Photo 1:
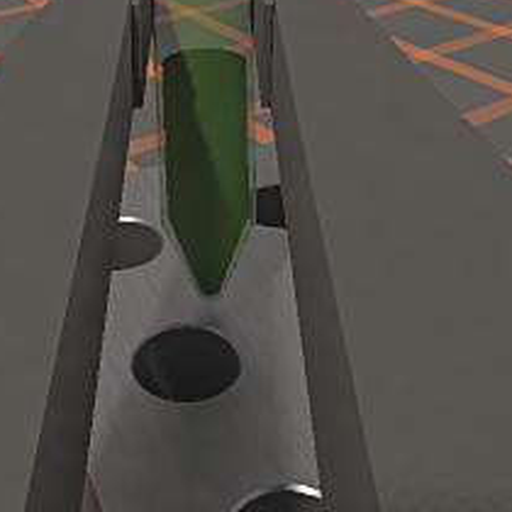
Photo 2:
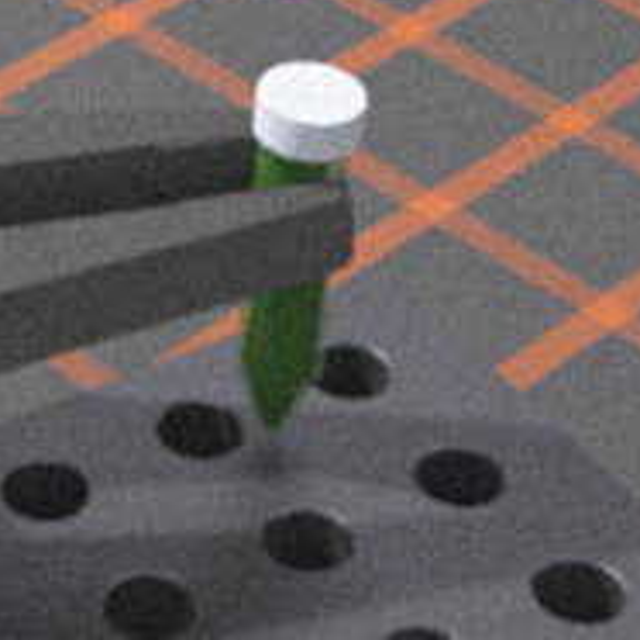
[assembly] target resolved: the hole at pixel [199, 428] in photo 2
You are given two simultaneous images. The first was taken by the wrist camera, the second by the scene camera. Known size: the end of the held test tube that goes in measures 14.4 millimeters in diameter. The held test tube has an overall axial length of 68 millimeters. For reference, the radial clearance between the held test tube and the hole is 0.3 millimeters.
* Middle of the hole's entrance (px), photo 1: (186, 360)
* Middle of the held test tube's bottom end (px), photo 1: (210, 294)
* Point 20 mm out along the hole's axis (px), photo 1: (185, 235)
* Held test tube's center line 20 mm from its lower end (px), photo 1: (207, 174)
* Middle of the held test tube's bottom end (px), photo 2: (270, 426)
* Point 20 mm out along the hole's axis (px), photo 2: (205, 337)
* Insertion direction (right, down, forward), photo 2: [0.01, 0.86, 0.51]
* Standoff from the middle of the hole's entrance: 2.3 mm
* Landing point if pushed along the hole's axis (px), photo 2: (269, 437)
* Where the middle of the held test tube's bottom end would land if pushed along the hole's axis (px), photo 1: (210, 307)

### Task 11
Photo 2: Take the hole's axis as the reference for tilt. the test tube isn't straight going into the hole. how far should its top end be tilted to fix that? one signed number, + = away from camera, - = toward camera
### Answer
-2°

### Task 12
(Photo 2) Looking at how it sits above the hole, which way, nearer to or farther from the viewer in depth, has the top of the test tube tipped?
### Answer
Away from the viewer

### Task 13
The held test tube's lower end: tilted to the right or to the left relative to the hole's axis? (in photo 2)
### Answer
Left

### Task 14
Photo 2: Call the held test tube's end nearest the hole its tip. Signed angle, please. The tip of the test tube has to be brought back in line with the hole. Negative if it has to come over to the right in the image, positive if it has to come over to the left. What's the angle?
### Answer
-2°
